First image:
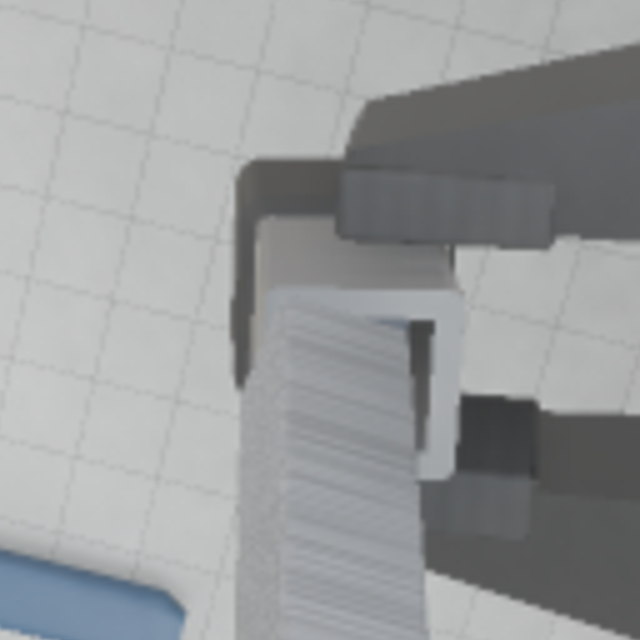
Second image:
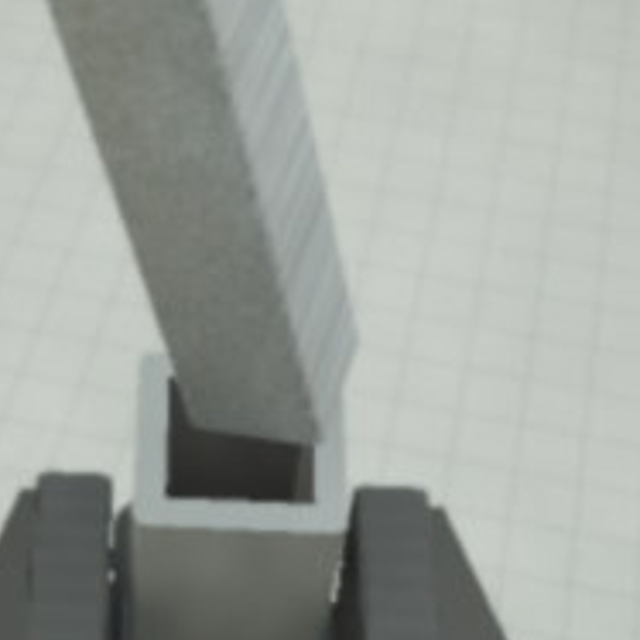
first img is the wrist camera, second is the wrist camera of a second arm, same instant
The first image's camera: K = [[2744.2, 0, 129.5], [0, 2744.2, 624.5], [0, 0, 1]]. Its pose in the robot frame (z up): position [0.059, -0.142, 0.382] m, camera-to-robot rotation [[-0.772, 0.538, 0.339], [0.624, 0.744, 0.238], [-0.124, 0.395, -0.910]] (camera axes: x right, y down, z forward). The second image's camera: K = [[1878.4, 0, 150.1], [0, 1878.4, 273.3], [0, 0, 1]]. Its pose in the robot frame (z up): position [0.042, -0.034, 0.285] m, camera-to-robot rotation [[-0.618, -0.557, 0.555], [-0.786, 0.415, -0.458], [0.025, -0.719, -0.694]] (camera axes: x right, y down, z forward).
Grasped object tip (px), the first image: [323, 368]
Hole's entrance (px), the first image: [360, 385]
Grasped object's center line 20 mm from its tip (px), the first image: [326, 524]
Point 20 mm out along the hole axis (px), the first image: [379, 475]
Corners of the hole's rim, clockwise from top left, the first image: [293, 316], [434, 319], [426, 452], [288, 449]
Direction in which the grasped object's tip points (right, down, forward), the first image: [0.04, -0.61, 0.79]
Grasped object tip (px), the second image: [275, 380]
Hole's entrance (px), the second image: [240, 439]
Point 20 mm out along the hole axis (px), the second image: [262, 258]
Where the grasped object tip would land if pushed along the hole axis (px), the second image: [271, 405]
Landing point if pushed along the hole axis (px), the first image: [321, 355]
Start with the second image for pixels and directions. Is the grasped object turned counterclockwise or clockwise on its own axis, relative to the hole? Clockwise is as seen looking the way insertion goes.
Clockwise
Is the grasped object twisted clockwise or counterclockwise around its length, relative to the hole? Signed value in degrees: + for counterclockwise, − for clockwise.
-18
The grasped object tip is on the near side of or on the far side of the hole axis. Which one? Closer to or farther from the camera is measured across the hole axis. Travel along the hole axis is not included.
Far side
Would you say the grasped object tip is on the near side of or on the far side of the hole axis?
Far side
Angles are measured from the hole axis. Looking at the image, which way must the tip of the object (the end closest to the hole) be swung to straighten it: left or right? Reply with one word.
left
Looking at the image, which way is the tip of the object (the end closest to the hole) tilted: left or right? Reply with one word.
right
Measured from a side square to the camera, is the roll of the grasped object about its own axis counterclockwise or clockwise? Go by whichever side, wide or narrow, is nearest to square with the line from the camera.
Clockwise
